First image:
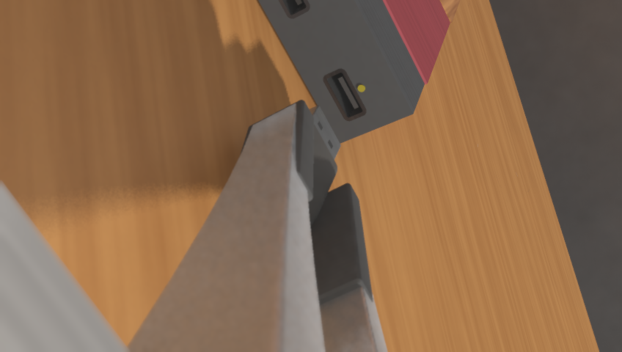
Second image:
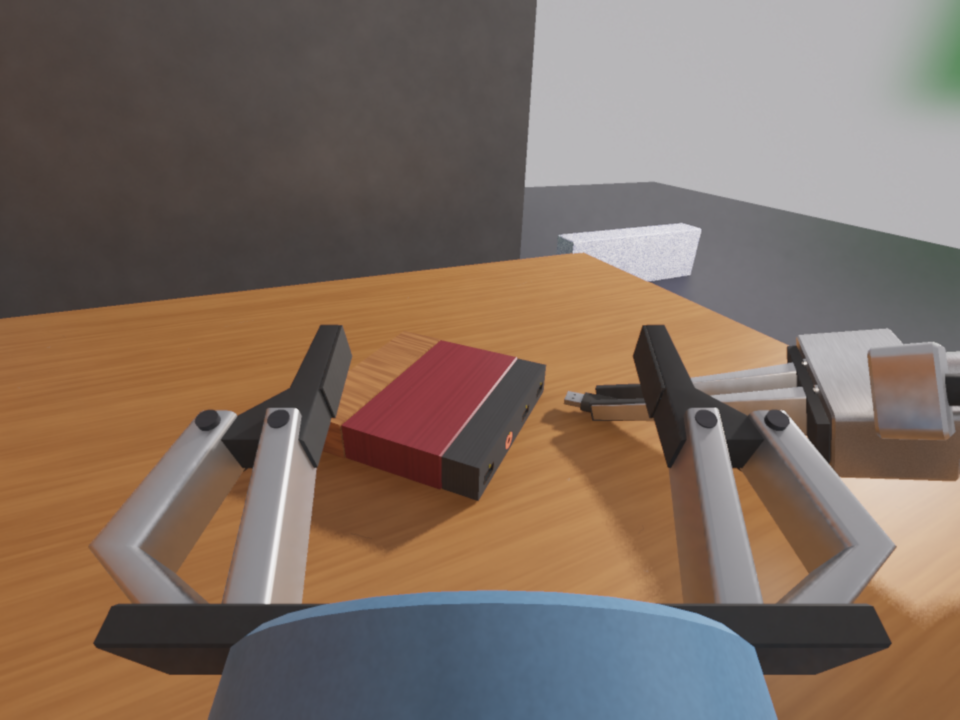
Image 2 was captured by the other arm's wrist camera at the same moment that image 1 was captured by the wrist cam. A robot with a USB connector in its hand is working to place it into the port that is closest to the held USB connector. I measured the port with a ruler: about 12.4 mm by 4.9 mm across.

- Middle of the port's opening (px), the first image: (344, 95)
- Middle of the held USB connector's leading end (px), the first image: (322, 128)
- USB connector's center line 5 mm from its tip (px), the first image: (317, 137)
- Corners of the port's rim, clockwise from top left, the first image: (326, 79), (341, 71), (363, 111), (347, 118)
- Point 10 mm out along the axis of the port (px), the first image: (335, 109)
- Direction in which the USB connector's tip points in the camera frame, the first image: [0.24, -0.47, 0.85]
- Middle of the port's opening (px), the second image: (539, 389)
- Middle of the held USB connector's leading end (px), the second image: (565, 397)
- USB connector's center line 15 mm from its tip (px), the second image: (586, 401)
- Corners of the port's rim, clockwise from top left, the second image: (542, 382), (541, 388), (536, 397), (537, 391)
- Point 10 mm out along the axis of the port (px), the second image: (553, 393)
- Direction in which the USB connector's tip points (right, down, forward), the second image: [-0.93, -0.17, 0.32]
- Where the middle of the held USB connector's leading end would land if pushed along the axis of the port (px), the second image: (539, 391)
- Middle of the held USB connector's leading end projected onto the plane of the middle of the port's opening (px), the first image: (341, 99)

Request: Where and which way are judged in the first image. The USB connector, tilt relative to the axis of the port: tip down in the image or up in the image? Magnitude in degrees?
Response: 0°

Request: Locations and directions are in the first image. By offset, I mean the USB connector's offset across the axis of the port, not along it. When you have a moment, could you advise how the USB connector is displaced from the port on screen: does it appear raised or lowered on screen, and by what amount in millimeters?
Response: Lowered, 1 mm

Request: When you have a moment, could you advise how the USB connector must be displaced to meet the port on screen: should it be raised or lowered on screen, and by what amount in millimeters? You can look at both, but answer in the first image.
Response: Raised, 1 mm
